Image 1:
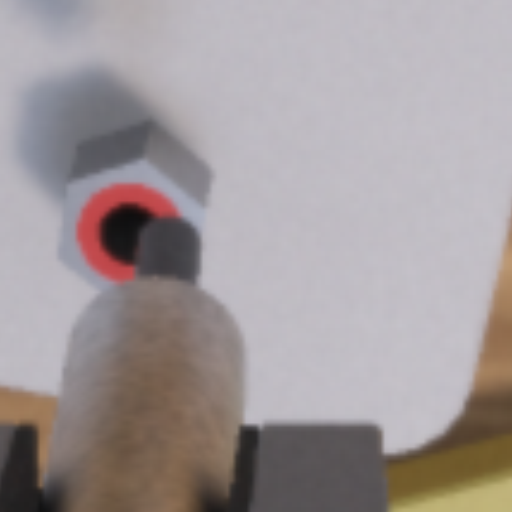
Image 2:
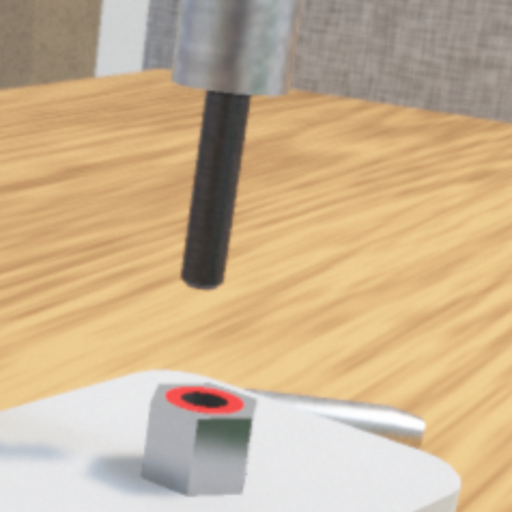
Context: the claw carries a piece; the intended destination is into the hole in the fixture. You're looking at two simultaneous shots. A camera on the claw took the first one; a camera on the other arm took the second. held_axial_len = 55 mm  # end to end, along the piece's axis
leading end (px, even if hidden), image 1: [170, 241]
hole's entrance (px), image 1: [131, 234]
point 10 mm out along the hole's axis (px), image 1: [118, 294]
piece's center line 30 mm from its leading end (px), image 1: [146, 453]
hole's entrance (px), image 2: [204, 400]
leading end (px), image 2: [201, 286]
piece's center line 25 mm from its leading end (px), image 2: [241, 4]
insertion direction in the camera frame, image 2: [-0.07, 0.94, 0.35]
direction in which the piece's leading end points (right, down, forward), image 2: [-0.09, 0.94, 0.33]
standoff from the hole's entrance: 9.4 mm
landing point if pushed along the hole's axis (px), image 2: [188, 382]
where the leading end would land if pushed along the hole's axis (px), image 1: [180, 187]

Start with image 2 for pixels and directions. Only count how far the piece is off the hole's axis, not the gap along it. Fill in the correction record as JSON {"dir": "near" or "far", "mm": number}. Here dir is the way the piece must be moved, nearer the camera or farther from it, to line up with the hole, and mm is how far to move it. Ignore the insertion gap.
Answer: {"dir": "near", "mm": 4.4}

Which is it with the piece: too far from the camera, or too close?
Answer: Too far from the camera, 4.4 mm.

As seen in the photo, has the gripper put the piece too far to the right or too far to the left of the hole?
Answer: It has put it too far to the left.

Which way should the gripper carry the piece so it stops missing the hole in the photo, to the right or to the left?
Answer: It should carry it to the right.
